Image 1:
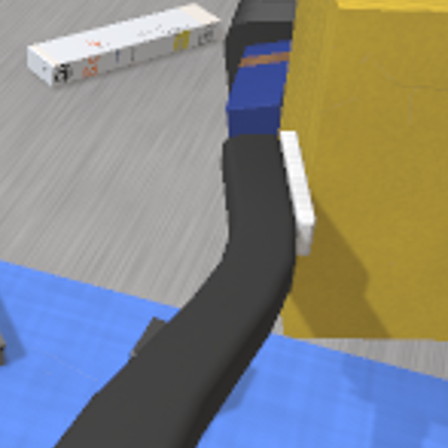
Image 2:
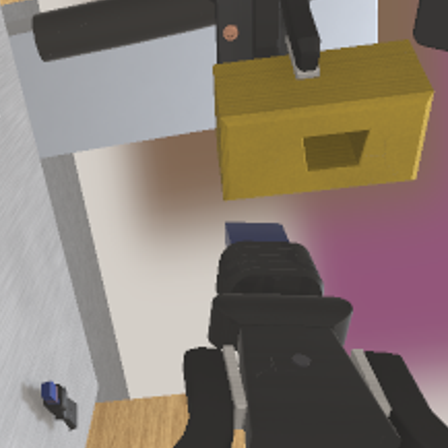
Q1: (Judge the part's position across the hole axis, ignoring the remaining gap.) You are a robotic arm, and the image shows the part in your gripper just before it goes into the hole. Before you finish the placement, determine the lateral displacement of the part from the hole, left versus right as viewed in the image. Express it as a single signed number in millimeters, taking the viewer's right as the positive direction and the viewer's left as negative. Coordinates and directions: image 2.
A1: -23.4 mm

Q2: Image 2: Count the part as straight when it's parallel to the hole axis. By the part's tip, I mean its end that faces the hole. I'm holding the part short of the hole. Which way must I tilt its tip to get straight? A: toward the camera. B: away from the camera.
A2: A

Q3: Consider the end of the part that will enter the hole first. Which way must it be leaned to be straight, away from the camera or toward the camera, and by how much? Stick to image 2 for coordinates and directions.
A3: Toward the camera, 14°

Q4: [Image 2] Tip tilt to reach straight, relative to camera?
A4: 14° toward the camera.

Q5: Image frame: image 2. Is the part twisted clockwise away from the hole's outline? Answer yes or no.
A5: Yes

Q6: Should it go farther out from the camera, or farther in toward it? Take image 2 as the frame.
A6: Farther in toward the camera, 8.4 mm.

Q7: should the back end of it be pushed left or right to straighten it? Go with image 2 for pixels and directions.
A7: left

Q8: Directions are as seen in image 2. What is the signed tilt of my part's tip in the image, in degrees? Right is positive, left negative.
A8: -6°
